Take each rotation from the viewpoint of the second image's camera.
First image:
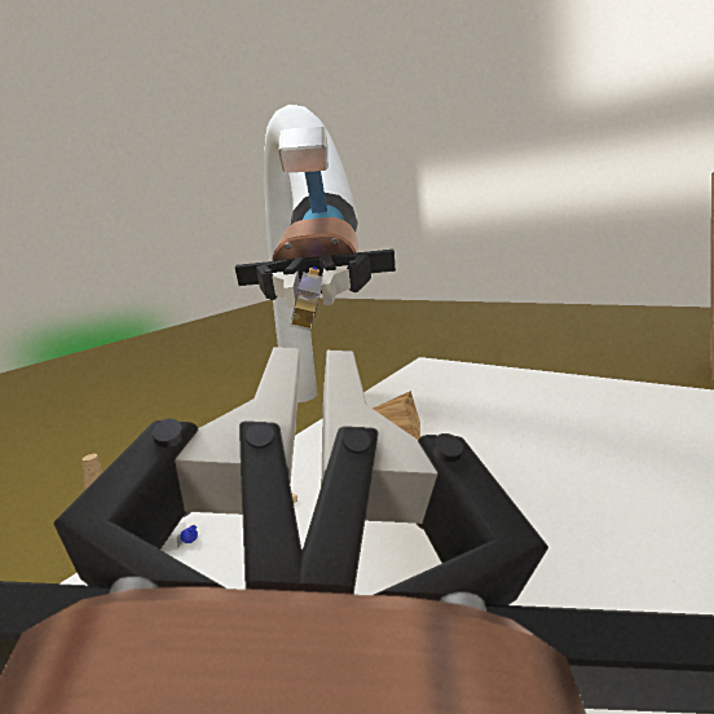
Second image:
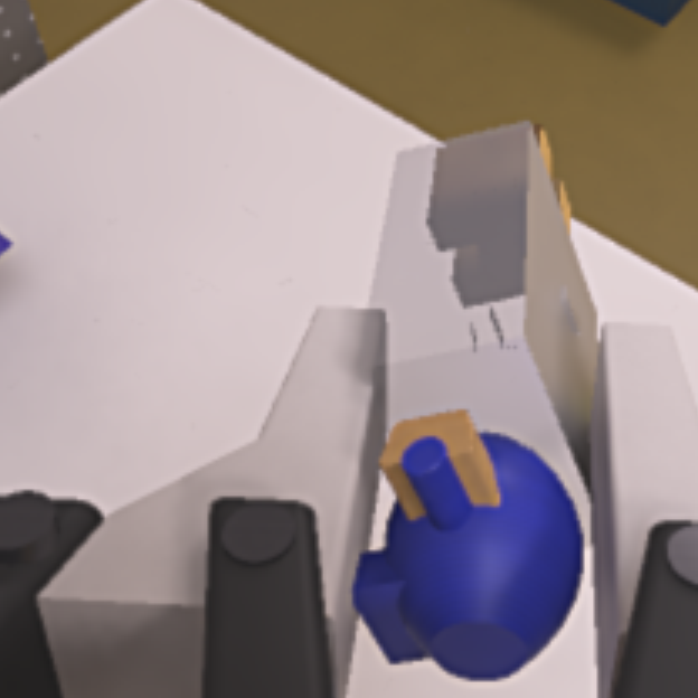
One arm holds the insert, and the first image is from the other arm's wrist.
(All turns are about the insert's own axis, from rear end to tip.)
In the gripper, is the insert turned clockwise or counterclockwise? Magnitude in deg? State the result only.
20° counterclockwise
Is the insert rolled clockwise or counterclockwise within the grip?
Counterclockwise
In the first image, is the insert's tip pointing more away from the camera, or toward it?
Toward
